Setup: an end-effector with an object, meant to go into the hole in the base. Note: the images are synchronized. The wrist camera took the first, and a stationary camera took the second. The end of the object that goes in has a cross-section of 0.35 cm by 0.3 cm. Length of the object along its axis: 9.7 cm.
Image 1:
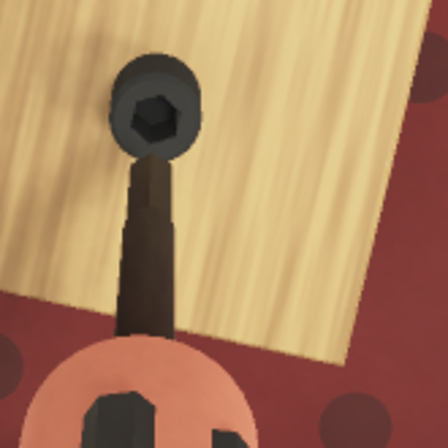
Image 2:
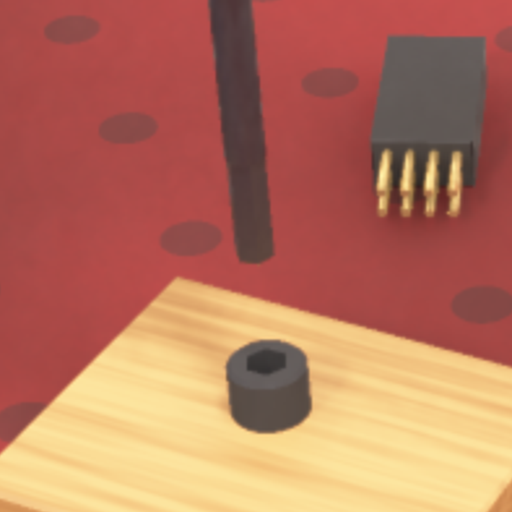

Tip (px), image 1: (151, 175)
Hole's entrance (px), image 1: (155, 119)
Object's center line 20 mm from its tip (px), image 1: (145, 301)
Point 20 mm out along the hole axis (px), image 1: (150, 225)
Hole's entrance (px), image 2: (266, 361)
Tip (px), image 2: (255, 255)
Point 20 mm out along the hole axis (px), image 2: (247, 166)
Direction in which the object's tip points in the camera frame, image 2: [0.00, 0.80, 0.60]
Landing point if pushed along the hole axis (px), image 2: (265, 360)
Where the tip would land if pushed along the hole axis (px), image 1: (153, 121)
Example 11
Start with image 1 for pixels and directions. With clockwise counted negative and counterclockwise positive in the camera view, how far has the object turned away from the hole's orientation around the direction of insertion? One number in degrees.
+13°
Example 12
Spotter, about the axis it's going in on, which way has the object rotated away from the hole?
Counterclockwise
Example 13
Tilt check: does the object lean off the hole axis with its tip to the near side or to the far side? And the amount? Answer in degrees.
0°
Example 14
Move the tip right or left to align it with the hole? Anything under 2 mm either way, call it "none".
none
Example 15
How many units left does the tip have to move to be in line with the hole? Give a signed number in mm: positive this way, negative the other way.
-0.1
